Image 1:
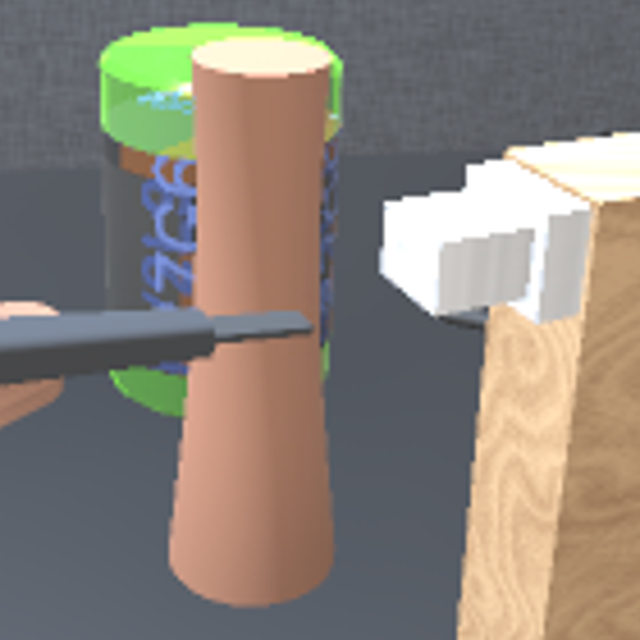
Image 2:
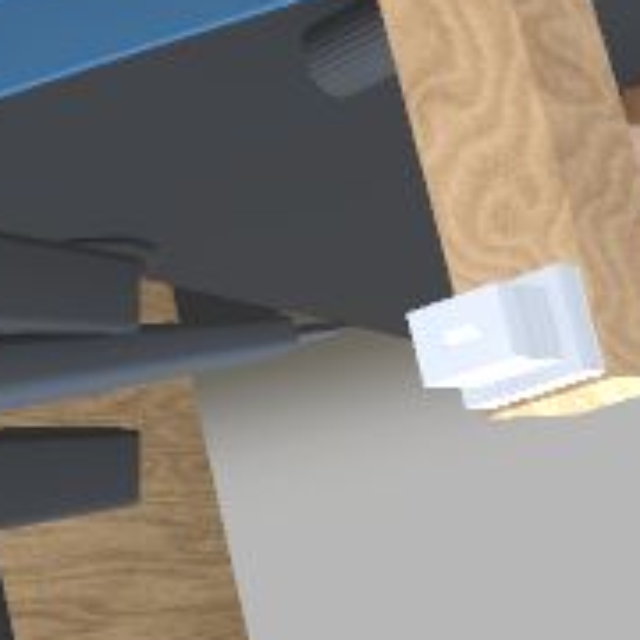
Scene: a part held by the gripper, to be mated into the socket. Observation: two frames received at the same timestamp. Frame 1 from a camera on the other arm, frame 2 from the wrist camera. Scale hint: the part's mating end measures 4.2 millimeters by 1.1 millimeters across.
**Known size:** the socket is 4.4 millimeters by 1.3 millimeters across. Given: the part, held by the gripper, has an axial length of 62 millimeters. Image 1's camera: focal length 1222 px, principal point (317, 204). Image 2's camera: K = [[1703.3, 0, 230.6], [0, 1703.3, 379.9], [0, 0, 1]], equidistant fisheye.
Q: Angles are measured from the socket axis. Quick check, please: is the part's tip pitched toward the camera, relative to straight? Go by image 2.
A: No

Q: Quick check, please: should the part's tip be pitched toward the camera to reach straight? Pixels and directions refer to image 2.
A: Yes

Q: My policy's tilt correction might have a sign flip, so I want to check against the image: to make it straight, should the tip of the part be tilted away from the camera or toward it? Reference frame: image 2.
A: The tip should be tilted toward the camera.

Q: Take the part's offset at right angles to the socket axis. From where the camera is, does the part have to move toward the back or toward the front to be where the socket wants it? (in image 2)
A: front

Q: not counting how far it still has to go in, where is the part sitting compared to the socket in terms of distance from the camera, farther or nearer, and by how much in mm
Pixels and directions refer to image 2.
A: farther, 6 mm

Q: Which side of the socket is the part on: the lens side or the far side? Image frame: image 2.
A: the far side

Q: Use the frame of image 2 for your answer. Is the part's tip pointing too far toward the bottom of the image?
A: No

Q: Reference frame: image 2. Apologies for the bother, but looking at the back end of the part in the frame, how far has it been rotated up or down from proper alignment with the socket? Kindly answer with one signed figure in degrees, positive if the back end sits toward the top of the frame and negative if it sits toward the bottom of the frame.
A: -5.5°
